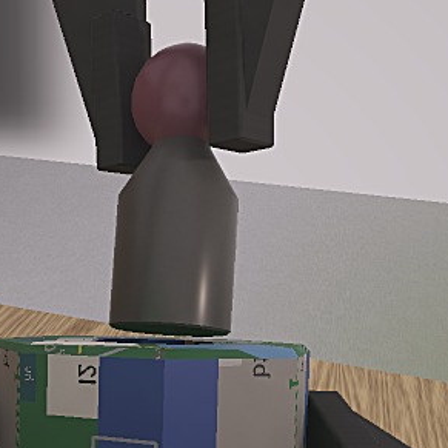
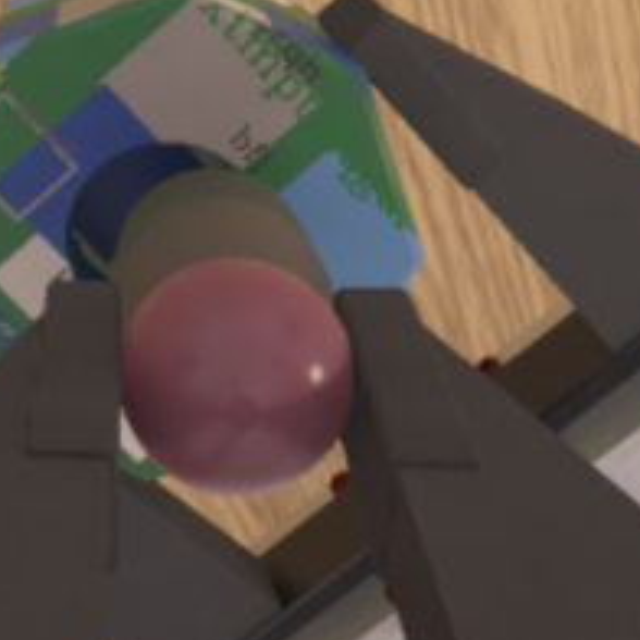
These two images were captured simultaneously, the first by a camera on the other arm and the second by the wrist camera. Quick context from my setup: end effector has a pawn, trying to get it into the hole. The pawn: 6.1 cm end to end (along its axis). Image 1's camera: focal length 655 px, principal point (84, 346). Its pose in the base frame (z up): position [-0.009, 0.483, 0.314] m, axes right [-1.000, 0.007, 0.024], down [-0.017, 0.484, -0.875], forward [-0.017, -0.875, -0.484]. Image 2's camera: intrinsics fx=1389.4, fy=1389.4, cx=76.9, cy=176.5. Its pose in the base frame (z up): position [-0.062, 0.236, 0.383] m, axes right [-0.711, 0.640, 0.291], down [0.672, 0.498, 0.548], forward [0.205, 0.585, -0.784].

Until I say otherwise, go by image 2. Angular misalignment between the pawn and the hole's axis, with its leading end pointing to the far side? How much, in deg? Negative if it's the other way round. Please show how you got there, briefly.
Leading end at (211, 262)
50 mm back along its center line: (234, 377)
If it were straight, that would be at (249, 433)
The difference has a component of 56.1 px to the near side
At about 9.42 px/mm, that's 56.1 / 9.42 = 6.0 mm
Its rear end leans asin(6.0 / 50) = 7° that way, so its leading end points to the far side
=> 7
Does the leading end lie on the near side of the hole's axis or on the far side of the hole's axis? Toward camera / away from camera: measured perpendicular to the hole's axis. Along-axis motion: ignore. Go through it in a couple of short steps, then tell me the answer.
Image 2: leading end at (211, 262), hole at (167, 240)
Image 1: leading end at (168, 331), hole at (153, 341)
Let g be the gap along the axis, d the offset away from image 2's camera, and s the offset to the right in image 2
s ≈ 5.3 mm
In image 2 it looks 3.7 mm out along the axis: 0.32 g + 0.95 d - 0.04 s = 3.7
In image 1 it looks 2.3 mm out along the axis: 1.0 g - 0.04 d - 0.02 s = 2.3
Solving: g = 2.5 mm, d = 3.3 mm
=> Far side
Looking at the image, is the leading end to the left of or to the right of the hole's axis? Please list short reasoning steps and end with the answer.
Leading end at (211, 262), hole at (167, 240)
Gap along the axis ≈ 2.5 mm
Pushed straight in, it lands at (210, 256)
Its miss has a component of 39.8 px right
Scale that way ≈ 7.49 px/mm
Offset = 39.8 / 7.49 = 5.3 mm
=> Right
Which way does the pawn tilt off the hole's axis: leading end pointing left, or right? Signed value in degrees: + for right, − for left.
1
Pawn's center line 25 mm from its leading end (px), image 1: (176, 214)
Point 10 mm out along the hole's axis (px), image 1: (154, 295)
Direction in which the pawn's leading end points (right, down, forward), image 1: [-0.07, 1.00, -0.06]
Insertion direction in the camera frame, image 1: [-0.02, 1.00, 0.05]
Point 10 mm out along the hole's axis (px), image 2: (170, 265)
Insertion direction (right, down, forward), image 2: [0.02, -0.27, 0.96]
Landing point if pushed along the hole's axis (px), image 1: (168, 342)
